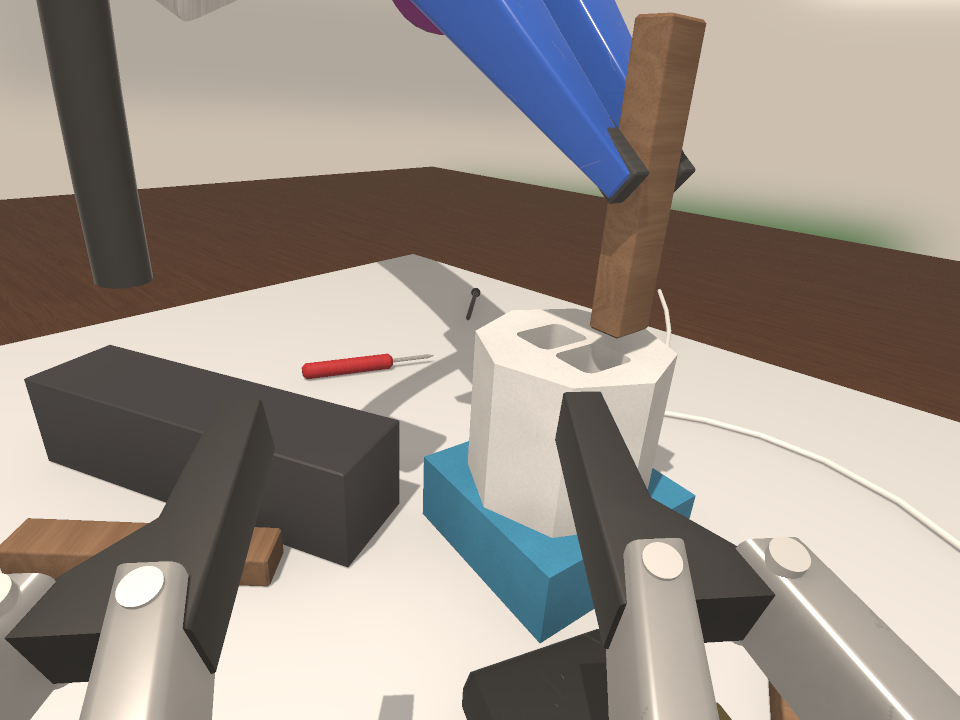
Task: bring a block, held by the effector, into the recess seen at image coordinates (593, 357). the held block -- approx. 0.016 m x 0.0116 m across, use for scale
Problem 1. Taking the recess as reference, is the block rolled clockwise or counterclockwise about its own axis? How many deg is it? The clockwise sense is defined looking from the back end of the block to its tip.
counterclockwise, 4 degrees
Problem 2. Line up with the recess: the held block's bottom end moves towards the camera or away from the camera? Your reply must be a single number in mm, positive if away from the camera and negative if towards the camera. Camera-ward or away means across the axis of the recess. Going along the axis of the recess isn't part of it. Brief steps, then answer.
Tip at [618, 328], recess at [593, 357]
Gap along the axis ≈ 6.7 mm
Pushed straight in, it lands at [615, 347]
Its miss has a component of 12.9 px away from the camera
Scale that way ≈ 1.26 px/mm
Offset = 12.9 / 1.26 = 10.2 mm
=> -10.2
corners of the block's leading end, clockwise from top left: [591, 327], [619, 319], [645, 329], [616, 338]
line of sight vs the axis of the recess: 66 degrees
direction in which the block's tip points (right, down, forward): [-0.06, 0.91, 0.42]
